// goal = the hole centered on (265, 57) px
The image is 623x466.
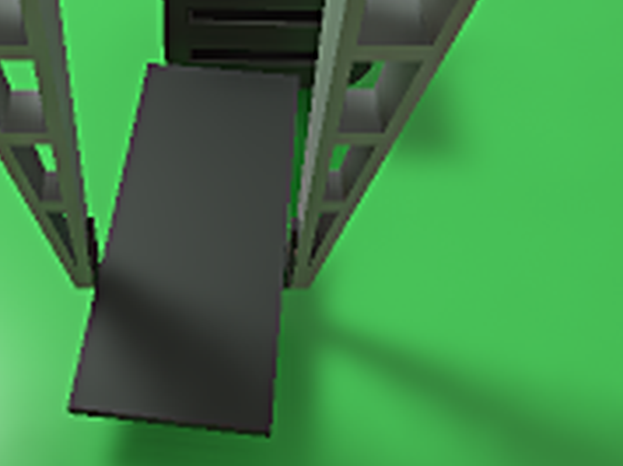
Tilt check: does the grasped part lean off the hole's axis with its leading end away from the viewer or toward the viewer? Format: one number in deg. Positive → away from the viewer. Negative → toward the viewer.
-3

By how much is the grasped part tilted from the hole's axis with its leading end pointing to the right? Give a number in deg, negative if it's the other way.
5

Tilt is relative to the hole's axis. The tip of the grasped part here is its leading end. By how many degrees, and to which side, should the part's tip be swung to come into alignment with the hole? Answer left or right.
5 degrees, left

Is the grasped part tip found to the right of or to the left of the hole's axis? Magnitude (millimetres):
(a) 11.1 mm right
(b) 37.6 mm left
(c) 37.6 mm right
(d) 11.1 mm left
d

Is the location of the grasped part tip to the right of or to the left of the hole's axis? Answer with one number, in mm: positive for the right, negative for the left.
-11.1

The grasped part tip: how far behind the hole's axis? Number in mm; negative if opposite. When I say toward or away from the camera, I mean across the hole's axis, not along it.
-0.6

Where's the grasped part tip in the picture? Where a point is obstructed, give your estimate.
(223, 73)

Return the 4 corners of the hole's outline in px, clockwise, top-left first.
(189, 50), (341, 54), (339, 64), (189, 60)

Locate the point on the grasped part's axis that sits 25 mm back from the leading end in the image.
(212, 142)

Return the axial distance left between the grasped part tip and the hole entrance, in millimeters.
6.9

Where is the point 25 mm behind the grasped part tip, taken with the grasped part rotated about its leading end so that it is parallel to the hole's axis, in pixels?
(221, 139)

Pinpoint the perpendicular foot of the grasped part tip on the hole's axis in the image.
(265, 74)

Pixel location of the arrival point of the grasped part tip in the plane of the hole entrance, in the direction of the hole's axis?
(223, 56)
